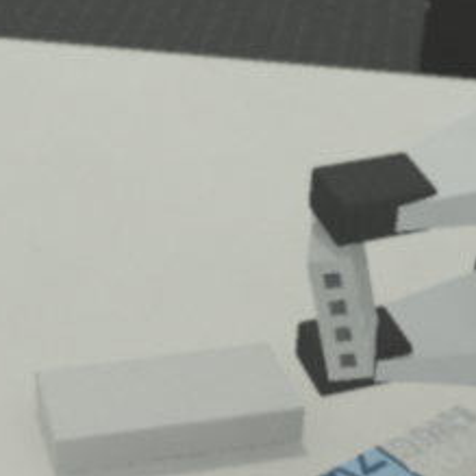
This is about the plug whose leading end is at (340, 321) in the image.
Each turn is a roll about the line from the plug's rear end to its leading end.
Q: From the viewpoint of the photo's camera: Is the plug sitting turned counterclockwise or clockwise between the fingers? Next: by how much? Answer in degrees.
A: 14.3° counterclockwise
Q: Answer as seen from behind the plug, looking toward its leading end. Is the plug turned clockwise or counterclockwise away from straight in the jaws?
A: Clockwise
